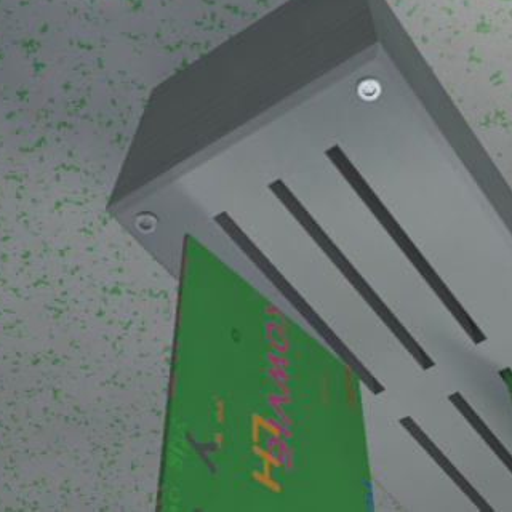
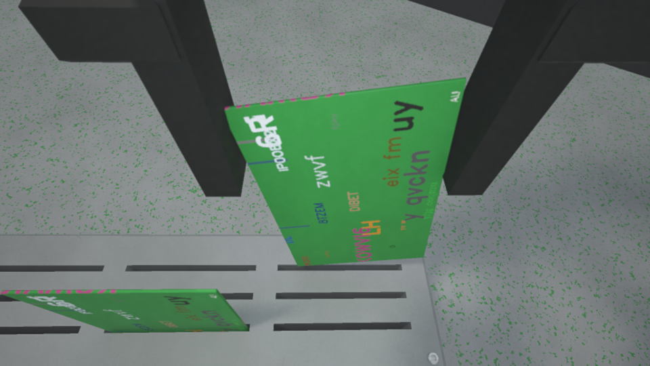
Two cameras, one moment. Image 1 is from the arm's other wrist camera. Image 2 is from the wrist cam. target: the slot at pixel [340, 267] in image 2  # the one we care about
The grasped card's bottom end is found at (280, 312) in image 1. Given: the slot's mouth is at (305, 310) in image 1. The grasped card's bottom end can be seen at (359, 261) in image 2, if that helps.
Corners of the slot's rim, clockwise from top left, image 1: (212, 217), (224, 210), (385, 390), (374, 395)
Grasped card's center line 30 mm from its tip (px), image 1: (285, 480)
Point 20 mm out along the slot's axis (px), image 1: (306, 393)
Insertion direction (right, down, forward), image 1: [-0.05, -0.43, 0.90]
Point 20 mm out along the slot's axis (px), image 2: (344, 250)
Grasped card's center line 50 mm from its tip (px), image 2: (350, 191)
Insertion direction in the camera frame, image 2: [-0.05, 0.57, 0.82]
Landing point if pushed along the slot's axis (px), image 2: (357, 266)
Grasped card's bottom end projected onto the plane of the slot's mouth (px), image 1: (281, 285)
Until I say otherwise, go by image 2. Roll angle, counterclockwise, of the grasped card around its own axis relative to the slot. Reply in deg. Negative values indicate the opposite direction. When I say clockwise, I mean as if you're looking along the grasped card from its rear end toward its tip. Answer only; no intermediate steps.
0
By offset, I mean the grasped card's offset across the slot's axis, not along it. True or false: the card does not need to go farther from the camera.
True
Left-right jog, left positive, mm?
7.1 mm
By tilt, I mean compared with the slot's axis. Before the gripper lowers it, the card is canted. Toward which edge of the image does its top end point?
Left
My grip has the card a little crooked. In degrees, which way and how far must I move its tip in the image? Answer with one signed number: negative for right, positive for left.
11°
